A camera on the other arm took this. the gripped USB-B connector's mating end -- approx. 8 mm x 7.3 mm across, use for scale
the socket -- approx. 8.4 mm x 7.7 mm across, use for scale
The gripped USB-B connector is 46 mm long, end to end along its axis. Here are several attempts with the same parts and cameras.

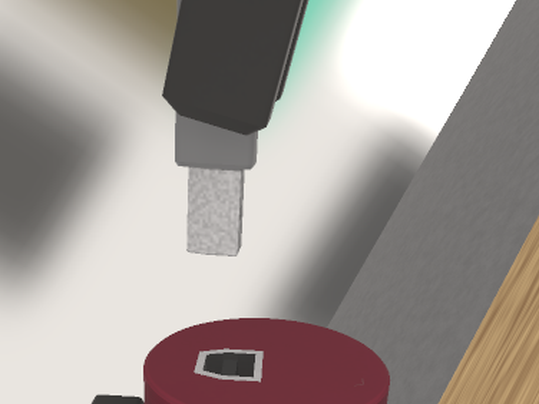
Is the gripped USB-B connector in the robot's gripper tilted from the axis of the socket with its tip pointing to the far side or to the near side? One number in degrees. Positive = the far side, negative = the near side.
-6.3
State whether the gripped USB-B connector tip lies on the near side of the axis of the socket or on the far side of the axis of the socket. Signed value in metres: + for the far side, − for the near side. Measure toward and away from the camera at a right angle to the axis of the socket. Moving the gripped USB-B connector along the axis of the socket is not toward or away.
0.0015
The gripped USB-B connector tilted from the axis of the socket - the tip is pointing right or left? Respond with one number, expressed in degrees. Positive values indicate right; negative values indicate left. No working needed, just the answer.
-0.4
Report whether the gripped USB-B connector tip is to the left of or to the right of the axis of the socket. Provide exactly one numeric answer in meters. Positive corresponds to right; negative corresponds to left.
-0.0028
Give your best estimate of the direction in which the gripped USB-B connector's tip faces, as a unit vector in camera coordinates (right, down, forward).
[-0.05, 0.96, 0.29]
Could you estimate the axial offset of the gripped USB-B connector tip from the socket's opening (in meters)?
0.0175 m

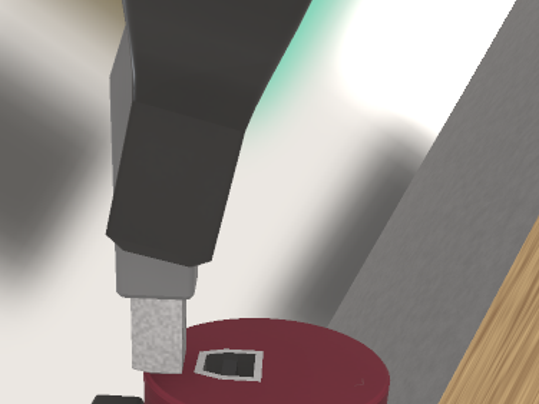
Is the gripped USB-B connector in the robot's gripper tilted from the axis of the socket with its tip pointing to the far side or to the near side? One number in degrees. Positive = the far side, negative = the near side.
0.0
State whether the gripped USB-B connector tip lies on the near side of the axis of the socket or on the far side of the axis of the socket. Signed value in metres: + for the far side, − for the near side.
-0.0015
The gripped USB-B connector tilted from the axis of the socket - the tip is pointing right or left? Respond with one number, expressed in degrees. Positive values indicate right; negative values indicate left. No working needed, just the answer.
0.0
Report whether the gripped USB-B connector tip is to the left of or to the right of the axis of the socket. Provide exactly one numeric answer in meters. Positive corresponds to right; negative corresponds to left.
-0.0106
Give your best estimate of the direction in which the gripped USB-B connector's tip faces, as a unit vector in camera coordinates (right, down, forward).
[-0.05, 0.92, 0.39]
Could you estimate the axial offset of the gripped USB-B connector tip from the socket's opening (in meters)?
0.0009 m
